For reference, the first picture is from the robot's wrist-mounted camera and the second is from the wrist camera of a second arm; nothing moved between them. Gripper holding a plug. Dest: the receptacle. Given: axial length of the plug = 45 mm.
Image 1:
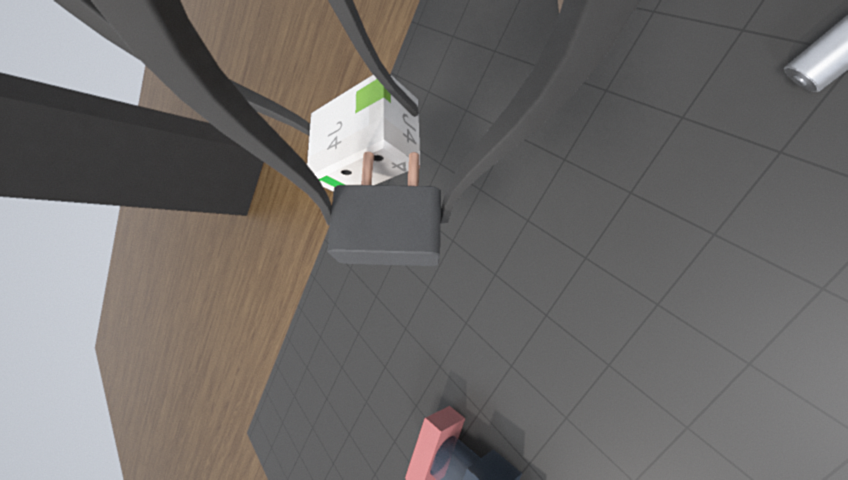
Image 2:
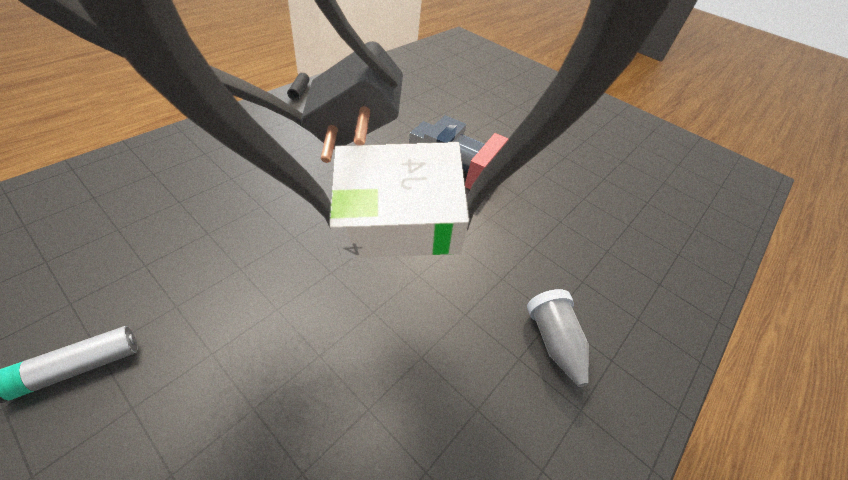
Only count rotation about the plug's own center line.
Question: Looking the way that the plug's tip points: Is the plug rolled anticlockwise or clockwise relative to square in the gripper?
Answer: Anticlockwise
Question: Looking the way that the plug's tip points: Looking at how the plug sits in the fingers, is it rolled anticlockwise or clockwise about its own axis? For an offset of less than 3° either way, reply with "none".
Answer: Anticlockwise
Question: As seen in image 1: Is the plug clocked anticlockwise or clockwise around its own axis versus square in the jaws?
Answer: Anticlockwise
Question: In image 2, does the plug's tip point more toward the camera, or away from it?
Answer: Toward
